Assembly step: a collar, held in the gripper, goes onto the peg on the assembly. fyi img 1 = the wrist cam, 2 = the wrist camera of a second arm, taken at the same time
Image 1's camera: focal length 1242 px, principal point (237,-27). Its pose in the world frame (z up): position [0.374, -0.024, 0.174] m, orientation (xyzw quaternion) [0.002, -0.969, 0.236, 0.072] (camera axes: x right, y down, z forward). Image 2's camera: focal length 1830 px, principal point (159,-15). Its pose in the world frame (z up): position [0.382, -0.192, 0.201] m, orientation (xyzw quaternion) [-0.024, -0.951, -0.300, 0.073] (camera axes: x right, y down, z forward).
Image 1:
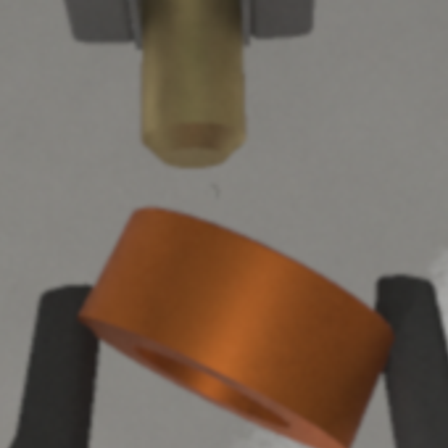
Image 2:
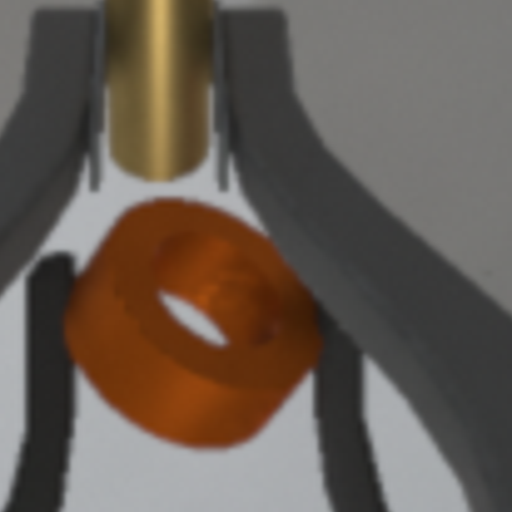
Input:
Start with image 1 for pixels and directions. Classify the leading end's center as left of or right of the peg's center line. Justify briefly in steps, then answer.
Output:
Leading end at (261,276), peg at (194,158)
Gap along the axis ≈ 13.4 mm
Pushed straight on, it lands at (256,138)
Its miss has a component of 62.9 px right
Scale that way ≈ 10.05 px/mm
Offset = 62.9 / 10.05 = 6.3 mm
Answer: Right
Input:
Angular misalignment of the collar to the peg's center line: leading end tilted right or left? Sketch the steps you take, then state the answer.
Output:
Leading end at (261,276)
10 mm back along its center line: (214,378)
If it were straight, that would be at (265,389)
The difference has a component of 50.8 px left
At about 11.2 px/mm, that's 50.8 / 11.2 = 4.5 mm
Its rear end leans asin(4.5 / 10) = 27° that way, so its leading end points right
Answer: Right
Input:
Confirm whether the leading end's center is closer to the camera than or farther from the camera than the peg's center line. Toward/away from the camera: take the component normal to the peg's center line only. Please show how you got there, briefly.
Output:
Image 1: leading end at (261,276), peg at (194,158)
Image 2: leading end at (217,288), peg at (159,161)
Let g be the gap along the axis, d the offset away from image 1's camera, and s the offset to the right in image 1
s ≈ 6.3 mm
In image 1 it looks 10.9 mm out along the axis: 0.95 g + 0.31 d - 0.01 s = 10.9
In image 2 it looks 13.8 mm out along the axis: 0.75 g - 0.66 d - 0.01 s = 13.8
Solving: g = 13.4 mm, d = -5.8 mm
Answer: Closer
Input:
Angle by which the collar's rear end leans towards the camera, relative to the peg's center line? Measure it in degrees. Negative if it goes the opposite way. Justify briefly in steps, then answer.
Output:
If it were straight, the collar would be seen about 77° from end-on
It's seen about 79° from end-on
Its rear end leans 79 - 77 = 2° farther from the camera, so its leading end points closer to the camera
Answer: -2
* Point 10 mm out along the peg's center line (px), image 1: (195,256)
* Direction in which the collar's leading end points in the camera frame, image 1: [0.43, -0.82, 0.39]
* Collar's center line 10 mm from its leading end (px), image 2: (175,344)
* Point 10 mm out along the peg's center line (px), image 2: (159,229)
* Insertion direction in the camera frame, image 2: [0.00, -0.81, -0.59]
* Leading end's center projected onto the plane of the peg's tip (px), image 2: (220,198)
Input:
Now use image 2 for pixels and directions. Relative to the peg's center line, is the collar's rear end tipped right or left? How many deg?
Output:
27 degrees left
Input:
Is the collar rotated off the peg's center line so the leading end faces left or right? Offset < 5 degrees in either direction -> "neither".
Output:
Right
